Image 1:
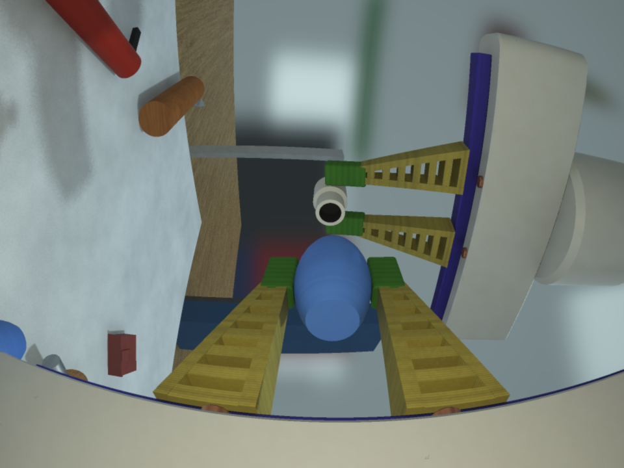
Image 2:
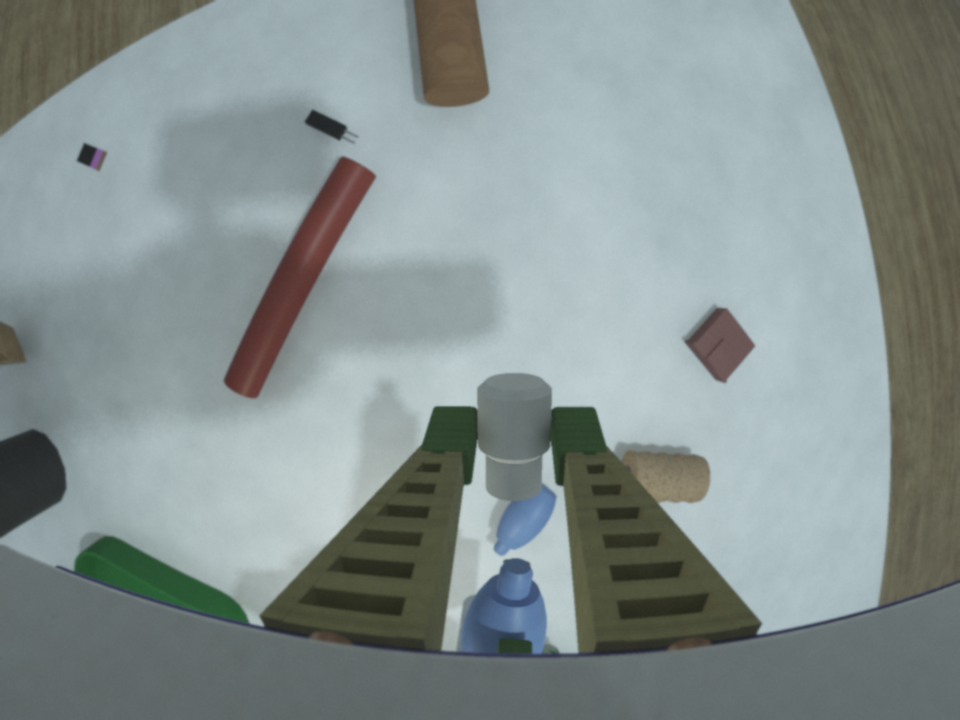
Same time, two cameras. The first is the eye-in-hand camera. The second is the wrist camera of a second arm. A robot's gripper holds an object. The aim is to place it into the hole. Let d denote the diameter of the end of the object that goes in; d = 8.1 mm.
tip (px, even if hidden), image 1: [332, 243]
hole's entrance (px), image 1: [330, 212]
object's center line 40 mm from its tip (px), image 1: [332, 314]
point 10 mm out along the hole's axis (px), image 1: [330, 225]
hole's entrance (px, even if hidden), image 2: [513, 487]
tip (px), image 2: [517, 565]
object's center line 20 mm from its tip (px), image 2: [505, 624]
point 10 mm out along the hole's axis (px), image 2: [512, 525]
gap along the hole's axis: 21.1 mm
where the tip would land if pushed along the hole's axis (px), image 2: [519, 489]
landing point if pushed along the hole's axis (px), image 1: [332, 215]

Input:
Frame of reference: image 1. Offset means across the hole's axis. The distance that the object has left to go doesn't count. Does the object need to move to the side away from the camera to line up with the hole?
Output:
No

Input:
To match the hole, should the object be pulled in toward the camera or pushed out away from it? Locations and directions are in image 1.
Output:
Pulled in

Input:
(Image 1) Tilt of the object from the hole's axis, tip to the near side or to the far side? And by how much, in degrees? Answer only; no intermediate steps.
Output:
far side, 7°

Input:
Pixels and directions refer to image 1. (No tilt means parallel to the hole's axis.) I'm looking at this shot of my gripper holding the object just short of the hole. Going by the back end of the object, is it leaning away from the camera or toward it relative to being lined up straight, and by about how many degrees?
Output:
Toward the camera, 7°
